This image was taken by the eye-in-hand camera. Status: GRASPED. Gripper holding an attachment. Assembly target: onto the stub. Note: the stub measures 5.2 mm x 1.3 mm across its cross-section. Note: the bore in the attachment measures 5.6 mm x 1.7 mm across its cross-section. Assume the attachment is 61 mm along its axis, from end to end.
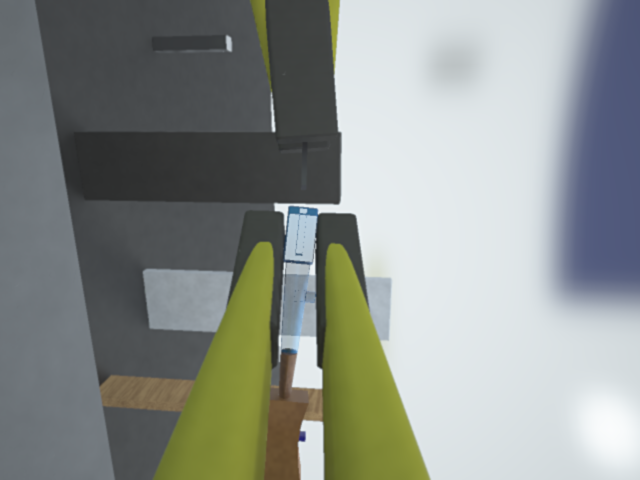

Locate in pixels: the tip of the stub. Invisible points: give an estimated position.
(303, 187)
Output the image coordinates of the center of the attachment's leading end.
(303, 211)
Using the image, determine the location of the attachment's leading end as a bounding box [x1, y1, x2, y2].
[288, 204, 318, 216]
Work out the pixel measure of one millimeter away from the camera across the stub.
1.0
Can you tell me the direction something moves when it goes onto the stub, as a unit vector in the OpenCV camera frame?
[0.02, -0.99, 0.12]
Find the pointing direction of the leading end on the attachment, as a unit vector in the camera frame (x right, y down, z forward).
[0.09, -0.99, 0.13]
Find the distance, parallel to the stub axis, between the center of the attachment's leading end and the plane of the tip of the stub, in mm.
6.2 mm
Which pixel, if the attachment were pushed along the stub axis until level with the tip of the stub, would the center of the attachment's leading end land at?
(304, 186)
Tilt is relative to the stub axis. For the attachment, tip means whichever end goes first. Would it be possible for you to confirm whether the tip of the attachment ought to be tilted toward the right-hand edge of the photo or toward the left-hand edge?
It ought to be tilted toward the left-hand edge.
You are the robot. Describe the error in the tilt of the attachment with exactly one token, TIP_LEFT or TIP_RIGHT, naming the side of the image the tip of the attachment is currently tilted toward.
TIP_RIGHT
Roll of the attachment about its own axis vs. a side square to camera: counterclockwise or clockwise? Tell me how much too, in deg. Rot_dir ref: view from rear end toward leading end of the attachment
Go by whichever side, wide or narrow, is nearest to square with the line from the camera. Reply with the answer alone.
Counterclockwise, 1°
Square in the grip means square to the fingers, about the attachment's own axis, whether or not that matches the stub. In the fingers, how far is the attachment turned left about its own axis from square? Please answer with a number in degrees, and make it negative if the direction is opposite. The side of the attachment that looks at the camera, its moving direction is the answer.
0
